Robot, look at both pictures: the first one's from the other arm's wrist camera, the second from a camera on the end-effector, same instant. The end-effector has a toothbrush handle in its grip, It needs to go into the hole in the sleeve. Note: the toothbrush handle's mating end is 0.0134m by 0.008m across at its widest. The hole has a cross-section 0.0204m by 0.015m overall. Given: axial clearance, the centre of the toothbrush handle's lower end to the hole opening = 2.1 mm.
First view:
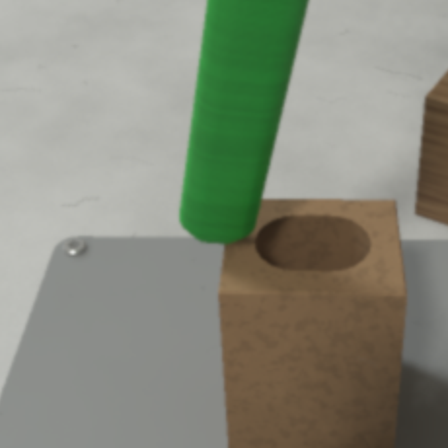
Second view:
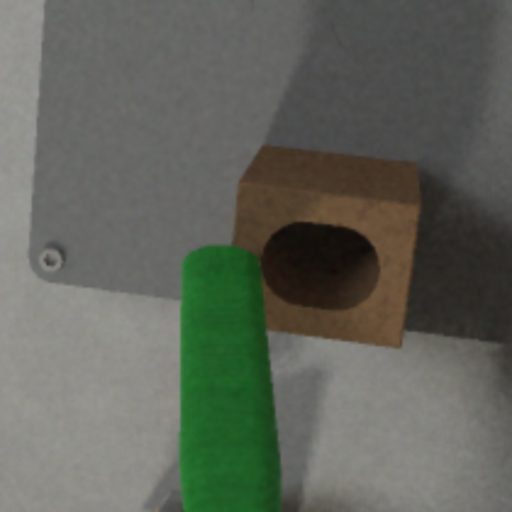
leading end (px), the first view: (215, 232)
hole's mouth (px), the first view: (312, 242)
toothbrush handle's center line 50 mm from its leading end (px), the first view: (255, 15)
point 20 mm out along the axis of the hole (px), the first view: (313, 147)
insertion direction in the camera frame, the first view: [0.00, 0.84, 0.55]
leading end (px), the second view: (220, 257)
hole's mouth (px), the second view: (320, 266)
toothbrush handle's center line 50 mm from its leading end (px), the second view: (228, 437)
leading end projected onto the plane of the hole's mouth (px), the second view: (222, 254)
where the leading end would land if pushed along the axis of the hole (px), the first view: (215, 241)
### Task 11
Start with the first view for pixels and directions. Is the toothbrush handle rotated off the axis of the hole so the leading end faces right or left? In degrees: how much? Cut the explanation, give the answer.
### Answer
left, 9.3°
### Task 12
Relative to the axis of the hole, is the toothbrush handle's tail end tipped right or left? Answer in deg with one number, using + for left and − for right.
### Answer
-9.3
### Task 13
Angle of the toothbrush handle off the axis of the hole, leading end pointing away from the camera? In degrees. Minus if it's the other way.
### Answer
14.9
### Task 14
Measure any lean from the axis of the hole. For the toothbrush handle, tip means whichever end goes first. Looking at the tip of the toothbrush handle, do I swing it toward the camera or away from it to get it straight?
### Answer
Toward
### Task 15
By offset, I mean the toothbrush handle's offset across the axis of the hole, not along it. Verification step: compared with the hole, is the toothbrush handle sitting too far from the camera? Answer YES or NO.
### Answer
YES
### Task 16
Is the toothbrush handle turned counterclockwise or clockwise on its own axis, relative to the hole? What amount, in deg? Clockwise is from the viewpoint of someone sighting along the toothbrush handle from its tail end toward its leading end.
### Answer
counterclockwise, 3.8°
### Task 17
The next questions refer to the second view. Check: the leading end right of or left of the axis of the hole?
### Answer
left
